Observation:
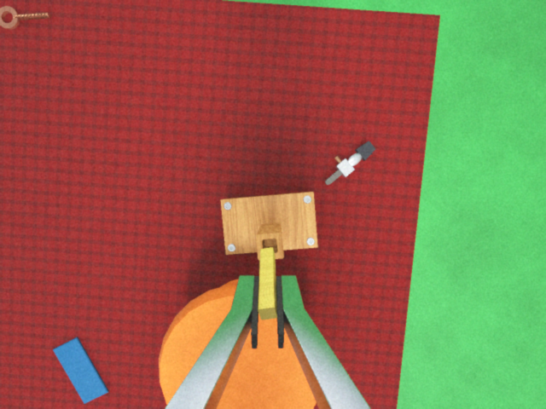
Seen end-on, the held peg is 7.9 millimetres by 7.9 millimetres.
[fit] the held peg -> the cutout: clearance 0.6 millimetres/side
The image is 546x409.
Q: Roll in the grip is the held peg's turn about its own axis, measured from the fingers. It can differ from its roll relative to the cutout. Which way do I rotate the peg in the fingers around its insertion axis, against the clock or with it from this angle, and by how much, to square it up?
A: With the clock, 11°

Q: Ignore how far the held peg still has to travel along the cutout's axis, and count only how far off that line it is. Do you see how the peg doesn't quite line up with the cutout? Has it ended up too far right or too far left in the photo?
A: It's ended up too far left.

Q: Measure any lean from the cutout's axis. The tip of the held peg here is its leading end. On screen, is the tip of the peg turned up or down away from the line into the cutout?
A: up

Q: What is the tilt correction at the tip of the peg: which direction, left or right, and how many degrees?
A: Right, 2°

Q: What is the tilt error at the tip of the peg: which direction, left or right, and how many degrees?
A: Left, 2°

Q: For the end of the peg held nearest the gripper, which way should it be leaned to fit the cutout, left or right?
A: left

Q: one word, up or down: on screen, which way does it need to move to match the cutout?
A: up

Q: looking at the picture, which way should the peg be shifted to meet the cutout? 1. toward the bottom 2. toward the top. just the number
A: 2

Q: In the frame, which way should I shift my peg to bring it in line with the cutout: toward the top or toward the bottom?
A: top
